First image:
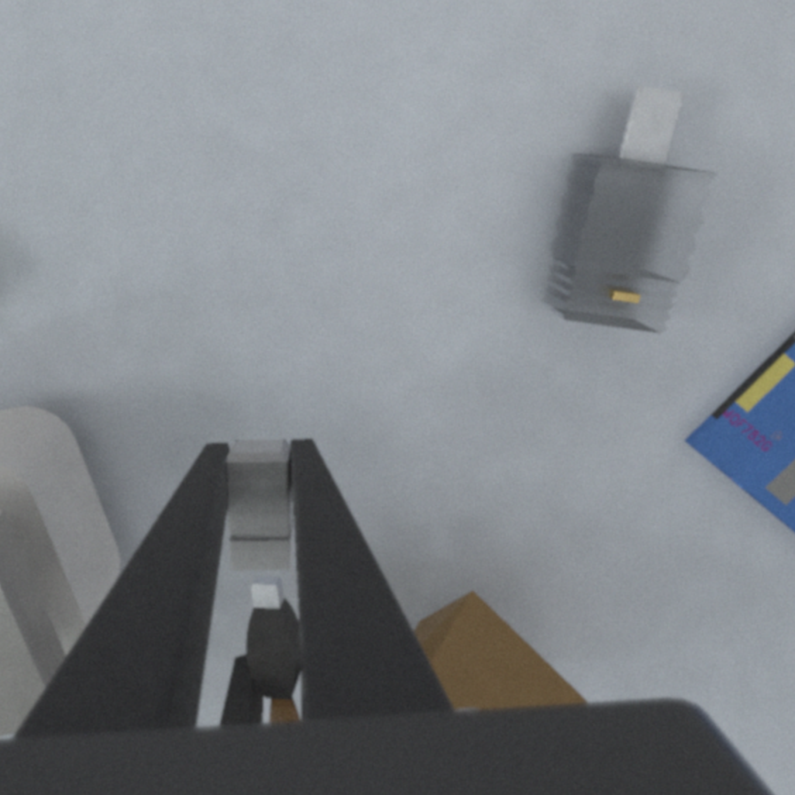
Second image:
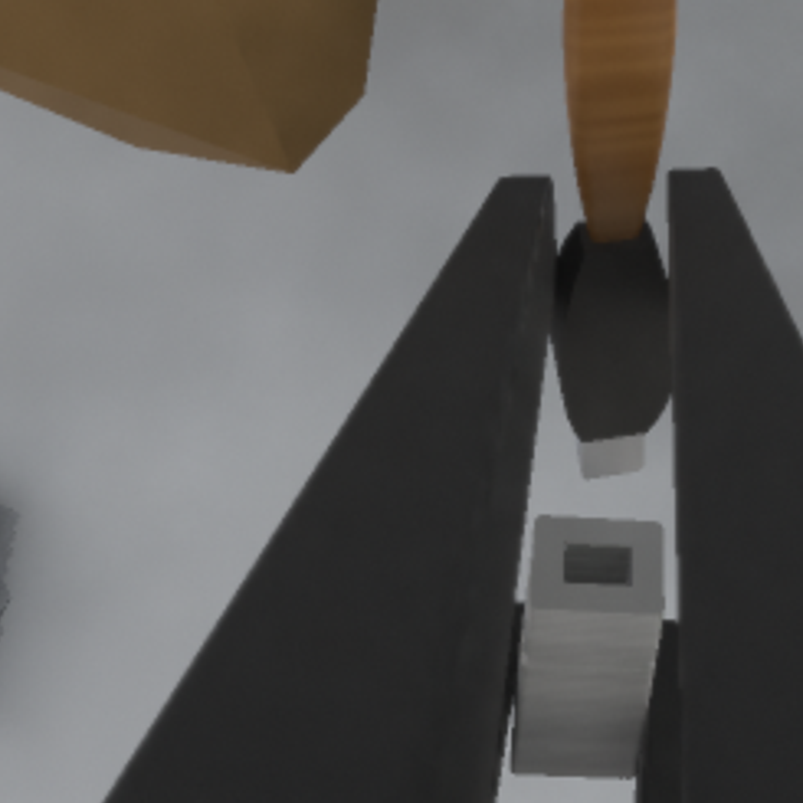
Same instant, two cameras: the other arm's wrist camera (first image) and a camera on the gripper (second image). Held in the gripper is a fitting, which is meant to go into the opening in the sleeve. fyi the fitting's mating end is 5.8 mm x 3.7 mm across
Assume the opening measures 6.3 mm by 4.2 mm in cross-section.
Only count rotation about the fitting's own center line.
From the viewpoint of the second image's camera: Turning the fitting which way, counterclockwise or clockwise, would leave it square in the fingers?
Clockwise
